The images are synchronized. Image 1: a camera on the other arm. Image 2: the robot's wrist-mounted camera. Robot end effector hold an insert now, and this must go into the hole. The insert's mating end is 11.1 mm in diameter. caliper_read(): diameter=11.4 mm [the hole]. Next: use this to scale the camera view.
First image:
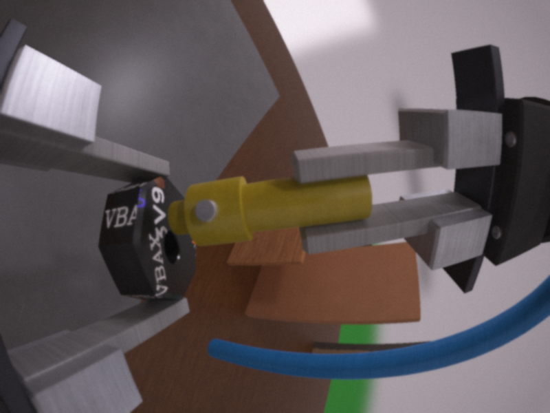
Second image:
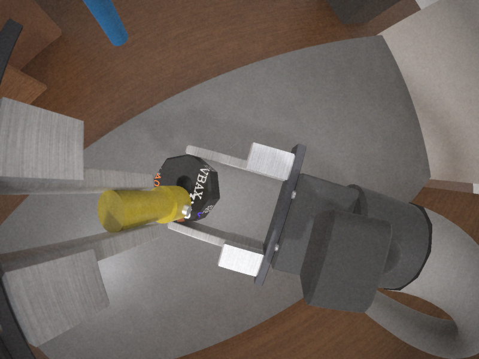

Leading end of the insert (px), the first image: (175, 218)
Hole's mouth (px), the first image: (172, 247)
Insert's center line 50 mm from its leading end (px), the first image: (330, 196)
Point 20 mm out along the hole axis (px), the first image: (225, 240)
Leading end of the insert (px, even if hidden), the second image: (182, 201)
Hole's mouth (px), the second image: (183, 184)
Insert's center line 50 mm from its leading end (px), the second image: (127, 209)
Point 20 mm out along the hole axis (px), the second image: (166, 184)
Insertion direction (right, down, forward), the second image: [0.24, 0.02, 0.97]
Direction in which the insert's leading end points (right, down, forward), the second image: [0.21, 0.03, 0.98]
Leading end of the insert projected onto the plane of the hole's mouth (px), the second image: (186, 201)
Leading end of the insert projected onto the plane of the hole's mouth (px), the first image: (162, 220)

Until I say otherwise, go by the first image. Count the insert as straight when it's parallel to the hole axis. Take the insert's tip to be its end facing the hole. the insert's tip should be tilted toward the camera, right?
yes

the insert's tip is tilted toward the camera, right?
no

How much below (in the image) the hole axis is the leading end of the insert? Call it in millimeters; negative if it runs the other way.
-9.6

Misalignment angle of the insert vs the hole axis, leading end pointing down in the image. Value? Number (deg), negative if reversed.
-1

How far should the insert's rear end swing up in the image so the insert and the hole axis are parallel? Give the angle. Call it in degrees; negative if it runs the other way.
+1

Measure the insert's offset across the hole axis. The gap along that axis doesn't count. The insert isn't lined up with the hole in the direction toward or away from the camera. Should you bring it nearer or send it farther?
Farther

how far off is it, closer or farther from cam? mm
closer, 4.8 mm

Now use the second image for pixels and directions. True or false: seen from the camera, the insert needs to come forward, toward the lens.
False

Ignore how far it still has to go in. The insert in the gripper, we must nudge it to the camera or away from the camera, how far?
Away from the camera, 1.2 mm.
